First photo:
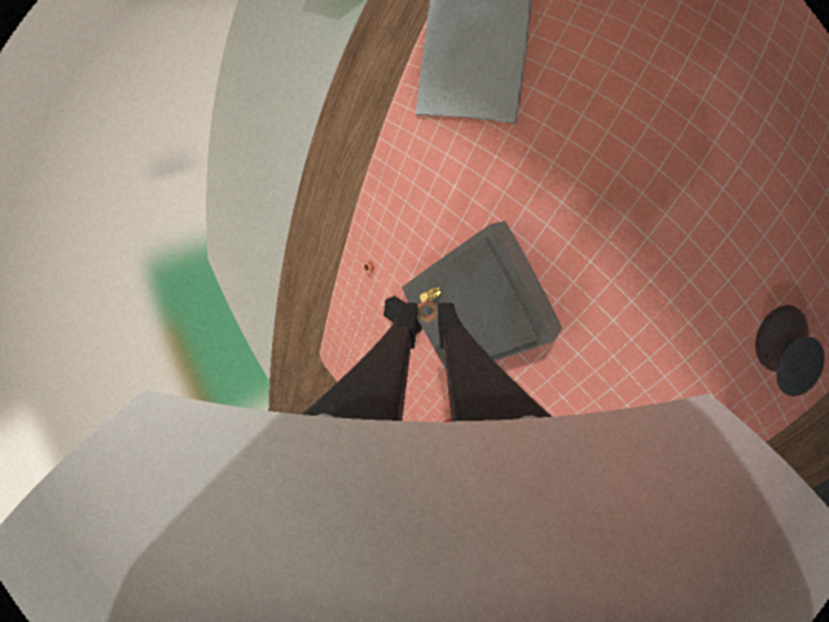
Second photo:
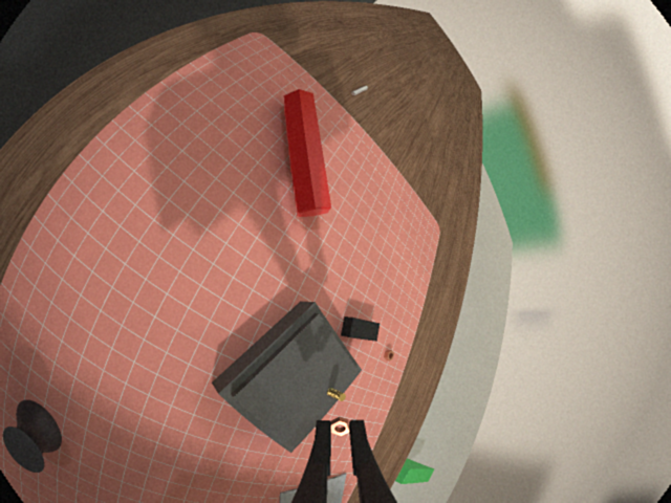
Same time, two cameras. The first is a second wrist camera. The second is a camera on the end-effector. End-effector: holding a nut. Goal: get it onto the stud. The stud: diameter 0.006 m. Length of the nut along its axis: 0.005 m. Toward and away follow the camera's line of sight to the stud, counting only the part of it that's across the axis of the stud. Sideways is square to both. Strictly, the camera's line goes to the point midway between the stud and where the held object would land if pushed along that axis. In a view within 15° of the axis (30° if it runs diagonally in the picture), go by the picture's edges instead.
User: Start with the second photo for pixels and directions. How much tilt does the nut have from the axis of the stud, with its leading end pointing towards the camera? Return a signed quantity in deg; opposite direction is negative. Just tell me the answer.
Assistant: -27
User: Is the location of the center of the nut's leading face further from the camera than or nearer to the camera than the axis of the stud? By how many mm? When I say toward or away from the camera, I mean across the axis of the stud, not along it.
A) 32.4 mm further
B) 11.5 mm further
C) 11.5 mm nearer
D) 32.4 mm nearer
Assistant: C
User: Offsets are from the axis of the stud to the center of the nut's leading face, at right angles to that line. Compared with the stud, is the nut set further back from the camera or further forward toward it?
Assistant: Further forward
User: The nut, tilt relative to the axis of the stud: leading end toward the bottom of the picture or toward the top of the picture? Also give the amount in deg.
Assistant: Up, 30°
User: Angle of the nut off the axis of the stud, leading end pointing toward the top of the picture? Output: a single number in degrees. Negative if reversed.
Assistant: 30
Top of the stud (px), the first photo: (423, 298)
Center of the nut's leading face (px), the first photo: (427, 309)
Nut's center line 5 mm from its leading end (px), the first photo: (427, 312)
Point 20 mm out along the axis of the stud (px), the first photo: (400, 309)
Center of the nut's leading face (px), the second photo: (340, 423)
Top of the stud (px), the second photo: (342, 397)
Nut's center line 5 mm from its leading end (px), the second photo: (340, 428)
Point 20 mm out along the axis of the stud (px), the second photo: (364, 406)
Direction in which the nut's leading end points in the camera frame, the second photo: [-0.02, 0.00, 1.00]
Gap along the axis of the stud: 19.4 mm
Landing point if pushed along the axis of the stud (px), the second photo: (319, 411)
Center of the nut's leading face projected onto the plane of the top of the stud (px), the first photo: (449, 298)
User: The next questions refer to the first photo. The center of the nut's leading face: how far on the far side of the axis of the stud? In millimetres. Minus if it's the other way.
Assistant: -18.1
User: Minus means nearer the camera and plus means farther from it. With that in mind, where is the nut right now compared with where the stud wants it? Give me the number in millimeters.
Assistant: -18.1 mm
